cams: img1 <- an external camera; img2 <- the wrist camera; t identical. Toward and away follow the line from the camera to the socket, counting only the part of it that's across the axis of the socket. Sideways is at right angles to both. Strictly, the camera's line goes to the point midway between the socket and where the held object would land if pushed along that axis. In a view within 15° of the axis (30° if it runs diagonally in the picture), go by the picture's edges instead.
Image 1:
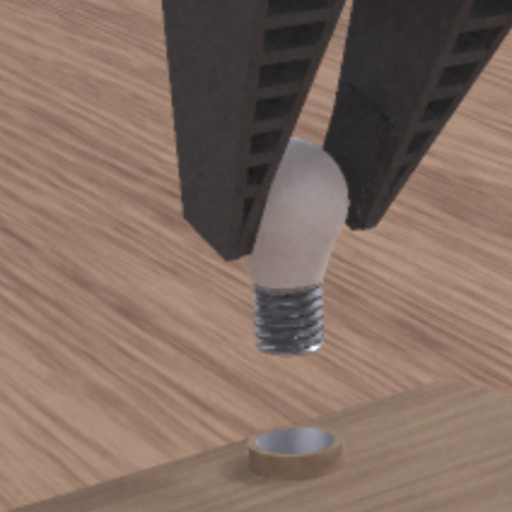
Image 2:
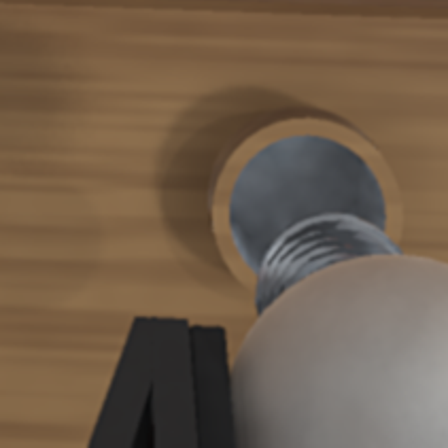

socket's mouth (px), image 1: (295, 440)
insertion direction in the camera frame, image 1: [0.00, 0.94, 0.33]
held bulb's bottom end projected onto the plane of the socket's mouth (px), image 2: (300, 217)
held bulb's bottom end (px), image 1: (289, 346)
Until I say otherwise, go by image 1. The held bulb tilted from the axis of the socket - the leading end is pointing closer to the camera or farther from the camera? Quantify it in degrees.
0°
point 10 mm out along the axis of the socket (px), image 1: (293, 385)
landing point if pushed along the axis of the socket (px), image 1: (293, 441)
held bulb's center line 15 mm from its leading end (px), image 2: (371, 378)
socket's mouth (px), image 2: (307, 214)
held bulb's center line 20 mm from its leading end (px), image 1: (284, 232)
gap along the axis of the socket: 17 mm
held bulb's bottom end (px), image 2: (333, 290)
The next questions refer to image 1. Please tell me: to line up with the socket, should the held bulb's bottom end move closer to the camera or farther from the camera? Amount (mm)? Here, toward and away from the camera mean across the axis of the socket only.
1 mm farther
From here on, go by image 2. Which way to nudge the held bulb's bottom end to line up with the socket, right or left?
right
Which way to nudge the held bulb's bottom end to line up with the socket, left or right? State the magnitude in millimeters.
1 mm right
